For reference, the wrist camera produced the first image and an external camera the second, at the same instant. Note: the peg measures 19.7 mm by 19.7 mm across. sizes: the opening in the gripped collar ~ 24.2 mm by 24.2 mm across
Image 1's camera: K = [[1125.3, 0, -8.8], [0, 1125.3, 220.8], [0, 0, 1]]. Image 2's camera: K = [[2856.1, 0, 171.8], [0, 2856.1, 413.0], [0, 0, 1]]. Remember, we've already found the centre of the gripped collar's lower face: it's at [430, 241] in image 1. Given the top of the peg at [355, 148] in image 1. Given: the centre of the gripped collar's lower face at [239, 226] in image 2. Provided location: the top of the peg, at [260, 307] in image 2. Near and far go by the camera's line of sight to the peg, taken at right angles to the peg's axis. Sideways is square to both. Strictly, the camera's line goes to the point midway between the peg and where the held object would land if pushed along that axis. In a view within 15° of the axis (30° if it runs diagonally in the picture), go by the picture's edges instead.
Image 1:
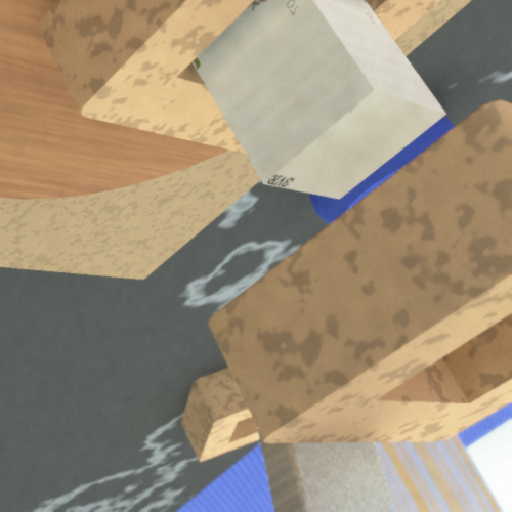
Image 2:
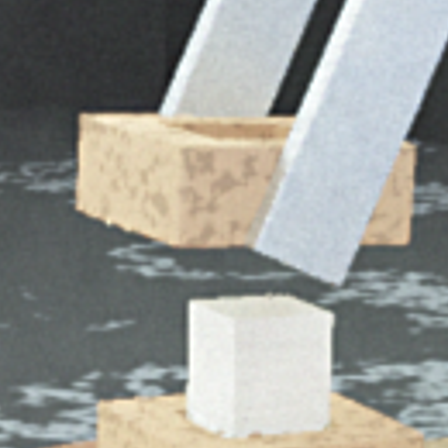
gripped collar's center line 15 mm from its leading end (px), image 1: [490, 337]
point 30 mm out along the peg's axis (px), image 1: [476, 334]
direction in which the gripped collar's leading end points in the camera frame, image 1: [-0.31, -0.80, 0.51]
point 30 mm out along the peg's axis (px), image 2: [263, 145]
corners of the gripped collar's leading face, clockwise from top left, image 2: [72, 209], [294, 207], [413, 244], [177, 248]
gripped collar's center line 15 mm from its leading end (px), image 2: [244, 144]
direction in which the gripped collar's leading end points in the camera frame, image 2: [-0.05, 0.98, 0.20]
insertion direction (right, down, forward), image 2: [-0.01, 0.97, 0.23]
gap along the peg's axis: 15.3 mm
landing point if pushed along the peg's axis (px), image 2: [238, 308]
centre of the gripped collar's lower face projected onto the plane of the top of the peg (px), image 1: [372, 153]
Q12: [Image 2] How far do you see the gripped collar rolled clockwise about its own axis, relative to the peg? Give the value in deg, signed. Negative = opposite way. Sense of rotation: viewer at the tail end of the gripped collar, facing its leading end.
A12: -1
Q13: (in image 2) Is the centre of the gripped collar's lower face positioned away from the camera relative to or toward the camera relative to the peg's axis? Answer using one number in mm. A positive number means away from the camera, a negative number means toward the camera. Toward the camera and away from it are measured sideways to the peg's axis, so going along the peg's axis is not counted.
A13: -2.0
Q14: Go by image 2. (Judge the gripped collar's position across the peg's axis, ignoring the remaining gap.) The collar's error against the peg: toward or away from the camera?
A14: Toward
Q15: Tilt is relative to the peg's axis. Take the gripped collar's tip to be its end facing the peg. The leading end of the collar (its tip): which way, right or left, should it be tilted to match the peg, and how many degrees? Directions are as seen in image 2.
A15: Right, 2°
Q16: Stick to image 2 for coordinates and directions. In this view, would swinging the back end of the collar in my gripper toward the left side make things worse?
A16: No
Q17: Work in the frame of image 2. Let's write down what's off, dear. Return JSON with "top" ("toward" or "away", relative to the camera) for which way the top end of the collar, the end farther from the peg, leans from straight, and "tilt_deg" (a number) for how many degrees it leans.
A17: {"top": "away", "tilt_deg": 2}
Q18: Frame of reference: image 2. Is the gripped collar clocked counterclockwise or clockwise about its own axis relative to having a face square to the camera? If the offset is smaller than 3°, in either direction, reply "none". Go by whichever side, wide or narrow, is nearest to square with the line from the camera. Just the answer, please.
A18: counterclockwise
